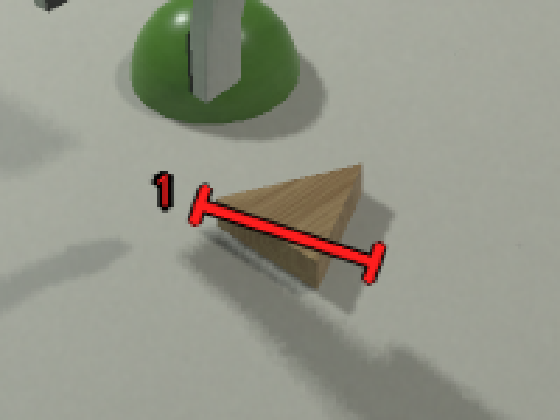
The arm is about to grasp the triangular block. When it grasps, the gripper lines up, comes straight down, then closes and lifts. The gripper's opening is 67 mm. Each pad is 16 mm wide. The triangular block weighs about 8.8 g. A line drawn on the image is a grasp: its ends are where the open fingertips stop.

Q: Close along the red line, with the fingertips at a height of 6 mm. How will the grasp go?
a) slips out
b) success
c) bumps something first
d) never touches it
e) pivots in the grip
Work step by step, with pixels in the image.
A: Open fingertips: (200, 204) and (374, 262)
Way in: clear.
The fingers overlap it by 6 mm from their tips.
Width at the pads: 44 mm
Once gripped, the pads press on it about 5° from head-on.
Weight: about 8.8 g
Center of mass: (299, 221), 9 mm horizontally from the middle of where it's gripped
The pads can hold that.
Answer: b
